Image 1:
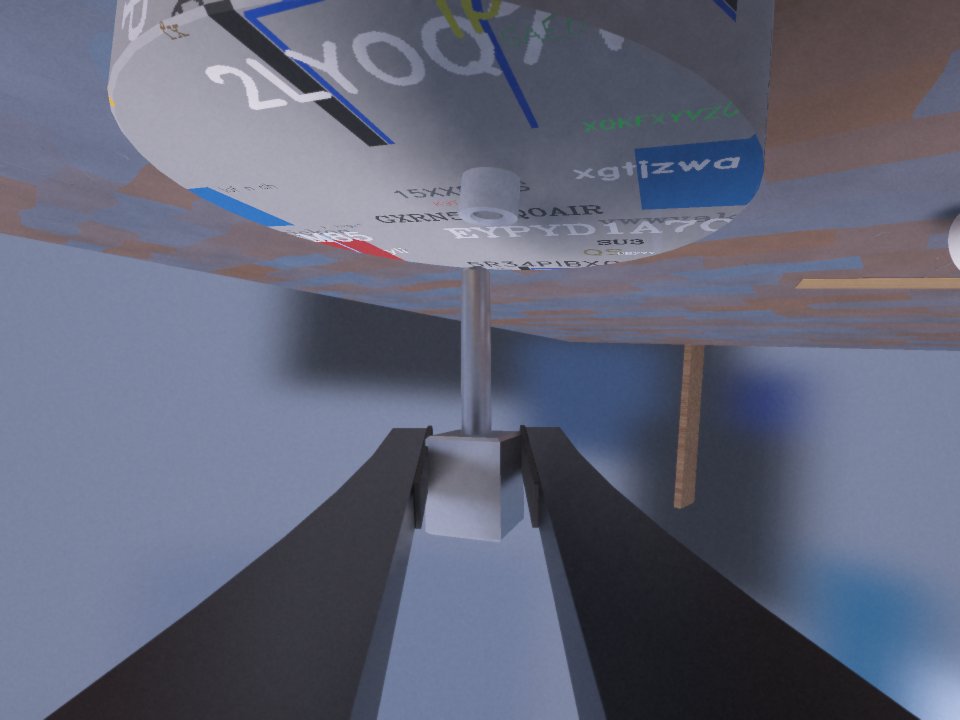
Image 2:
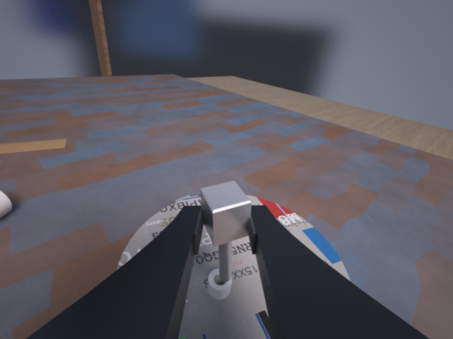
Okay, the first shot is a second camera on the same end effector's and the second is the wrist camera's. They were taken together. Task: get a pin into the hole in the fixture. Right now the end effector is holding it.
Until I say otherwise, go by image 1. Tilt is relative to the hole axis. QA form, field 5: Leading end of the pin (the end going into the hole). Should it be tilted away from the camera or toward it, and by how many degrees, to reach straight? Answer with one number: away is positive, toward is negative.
-2°

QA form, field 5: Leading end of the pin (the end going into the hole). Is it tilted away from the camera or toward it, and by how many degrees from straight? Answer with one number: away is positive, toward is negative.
2°

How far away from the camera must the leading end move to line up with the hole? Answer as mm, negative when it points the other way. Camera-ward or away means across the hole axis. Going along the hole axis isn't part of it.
6.8

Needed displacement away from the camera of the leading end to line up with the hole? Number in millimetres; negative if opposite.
6.8

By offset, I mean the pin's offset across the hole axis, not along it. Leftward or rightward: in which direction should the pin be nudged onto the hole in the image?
Rightward

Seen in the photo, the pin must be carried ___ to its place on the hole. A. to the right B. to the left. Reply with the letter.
A
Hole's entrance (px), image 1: (487, 217)
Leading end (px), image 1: (475, 269)
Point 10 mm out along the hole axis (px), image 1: (483, 272)
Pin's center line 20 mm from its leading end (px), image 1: (476, 390)
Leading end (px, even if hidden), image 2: (225, 276)
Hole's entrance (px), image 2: (220, 278)
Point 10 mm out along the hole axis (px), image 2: (221, 264)
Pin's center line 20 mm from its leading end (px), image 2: (225, 242)
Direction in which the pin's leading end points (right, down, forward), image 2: [0.00, 0.85, 0.53]
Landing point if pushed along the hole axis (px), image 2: (223, 293)
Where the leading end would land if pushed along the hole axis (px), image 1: (480, 203)

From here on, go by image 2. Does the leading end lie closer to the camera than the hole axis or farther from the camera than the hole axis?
Closer

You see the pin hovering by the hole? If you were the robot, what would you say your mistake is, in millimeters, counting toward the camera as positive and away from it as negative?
+6.6 mm
